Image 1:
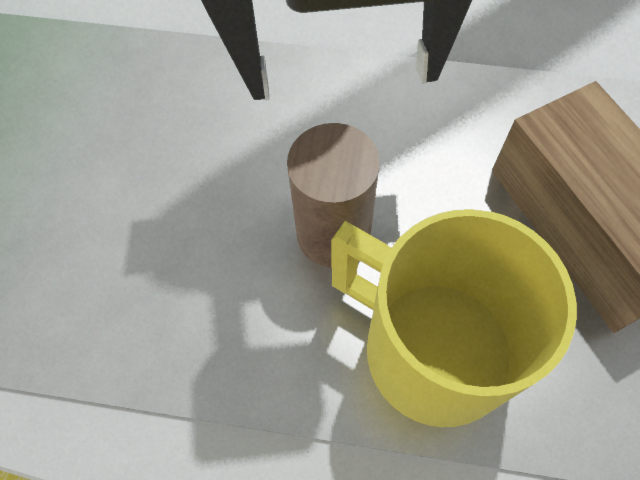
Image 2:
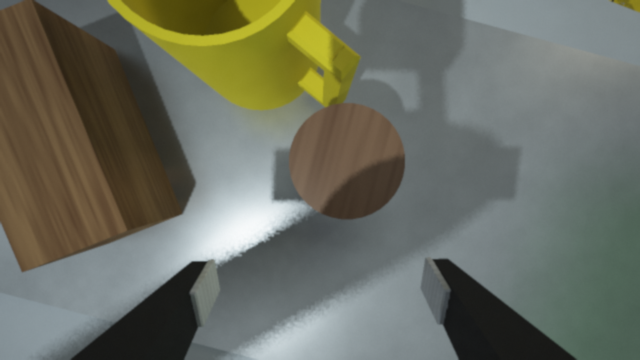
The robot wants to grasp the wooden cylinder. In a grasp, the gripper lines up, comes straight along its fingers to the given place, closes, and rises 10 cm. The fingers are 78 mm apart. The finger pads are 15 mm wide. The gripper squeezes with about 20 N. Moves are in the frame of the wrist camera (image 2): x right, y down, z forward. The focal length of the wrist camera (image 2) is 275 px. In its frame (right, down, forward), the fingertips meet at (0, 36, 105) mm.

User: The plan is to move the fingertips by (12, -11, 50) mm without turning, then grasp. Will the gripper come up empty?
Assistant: Yes.

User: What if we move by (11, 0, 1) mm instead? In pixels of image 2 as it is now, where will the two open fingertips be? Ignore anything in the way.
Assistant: (248, 273) and (451, 272)

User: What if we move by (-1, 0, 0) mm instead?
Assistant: (216, 274) and (420, 272)
